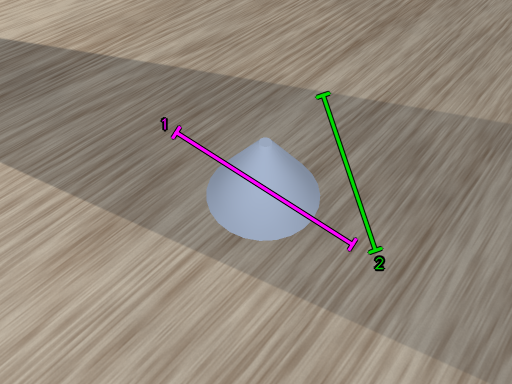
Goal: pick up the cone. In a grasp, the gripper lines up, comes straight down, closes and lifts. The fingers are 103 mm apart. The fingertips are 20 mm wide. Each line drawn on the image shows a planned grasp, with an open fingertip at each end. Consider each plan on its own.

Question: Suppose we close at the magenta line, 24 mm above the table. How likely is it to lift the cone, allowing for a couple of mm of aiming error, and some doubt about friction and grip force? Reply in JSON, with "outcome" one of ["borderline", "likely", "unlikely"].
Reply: {"outcome": "unlikely"}

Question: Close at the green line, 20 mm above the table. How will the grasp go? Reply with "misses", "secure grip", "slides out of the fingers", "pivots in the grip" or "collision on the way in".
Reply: misses
